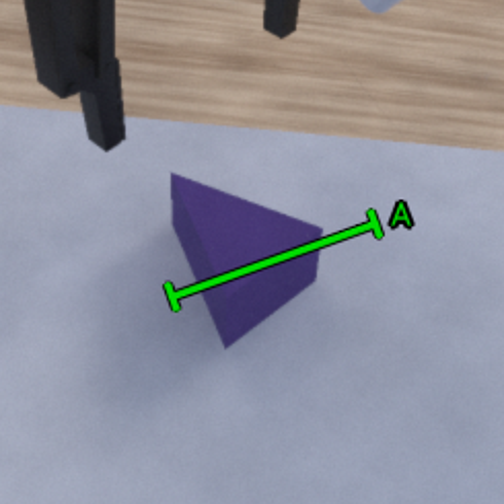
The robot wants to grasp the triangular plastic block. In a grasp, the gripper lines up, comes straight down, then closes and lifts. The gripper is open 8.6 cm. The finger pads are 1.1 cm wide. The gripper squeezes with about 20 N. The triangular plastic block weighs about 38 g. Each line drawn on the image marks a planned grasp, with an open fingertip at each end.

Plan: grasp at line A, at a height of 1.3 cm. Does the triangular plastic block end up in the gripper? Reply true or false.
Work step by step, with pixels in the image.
Open fingertips: (172, 296) and (375, 223)
Way in: clear.
The fingers overlap it by 1.8 cm from their tips.
Width at the pads: 4.3 cm
Once gripped, the pads press on it head-on.
Weight: about 38 g
Center of mass: (237, 256), 0.8 cm horizontally from the middle of where it's gripped
The pads can hold that.
Answer: true
